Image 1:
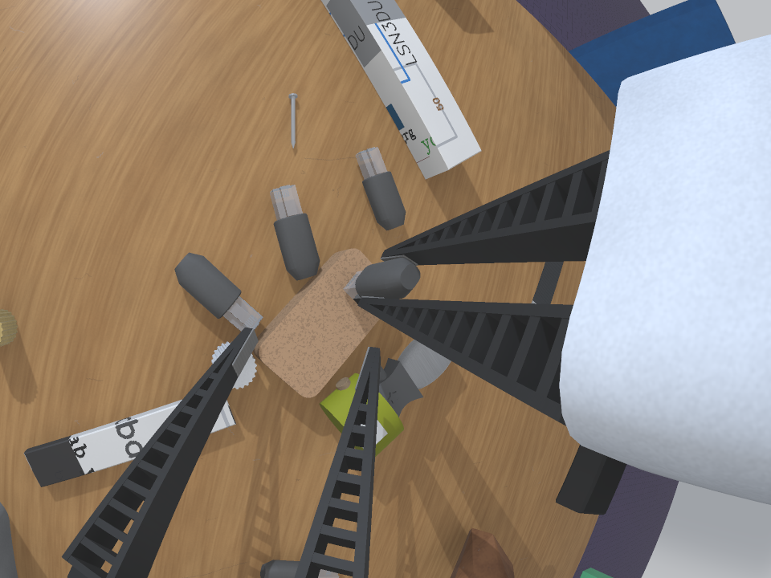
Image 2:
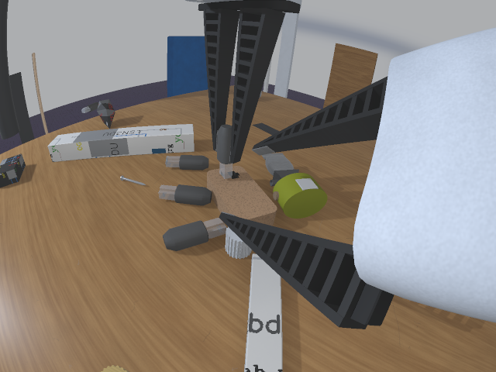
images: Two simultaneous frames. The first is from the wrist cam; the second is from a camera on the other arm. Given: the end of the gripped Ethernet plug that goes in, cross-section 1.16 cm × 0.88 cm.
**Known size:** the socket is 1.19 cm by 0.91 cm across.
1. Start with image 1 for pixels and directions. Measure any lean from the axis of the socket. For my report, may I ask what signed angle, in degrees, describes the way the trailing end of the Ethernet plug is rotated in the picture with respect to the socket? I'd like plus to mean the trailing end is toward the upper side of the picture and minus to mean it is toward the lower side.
+3°

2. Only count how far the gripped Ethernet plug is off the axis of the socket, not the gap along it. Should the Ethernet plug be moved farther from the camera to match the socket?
Yes

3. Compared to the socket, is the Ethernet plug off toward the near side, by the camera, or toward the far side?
Toward the near side, 6.4 mm.

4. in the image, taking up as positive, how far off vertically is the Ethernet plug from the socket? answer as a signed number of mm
+5.0 mm

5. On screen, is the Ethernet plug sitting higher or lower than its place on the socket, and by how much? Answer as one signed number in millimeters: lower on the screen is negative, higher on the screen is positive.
+5.0 mm

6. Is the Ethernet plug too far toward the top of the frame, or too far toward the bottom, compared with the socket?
Too far toward the top

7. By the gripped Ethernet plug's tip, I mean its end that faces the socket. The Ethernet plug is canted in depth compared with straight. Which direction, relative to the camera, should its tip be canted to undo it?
Away from the camera
